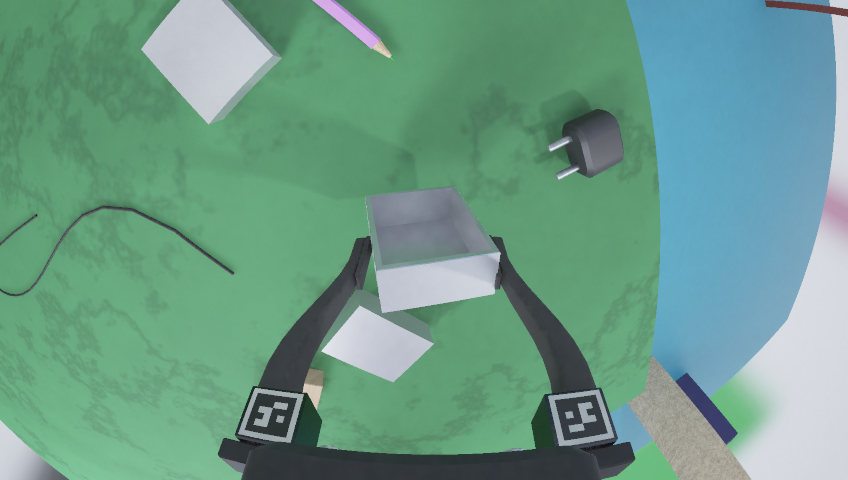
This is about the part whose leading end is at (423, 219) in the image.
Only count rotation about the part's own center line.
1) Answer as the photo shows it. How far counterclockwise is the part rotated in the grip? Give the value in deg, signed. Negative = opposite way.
13
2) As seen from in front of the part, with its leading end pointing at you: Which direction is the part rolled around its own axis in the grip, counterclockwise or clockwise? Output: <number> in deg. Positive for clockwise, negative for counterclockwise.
-13
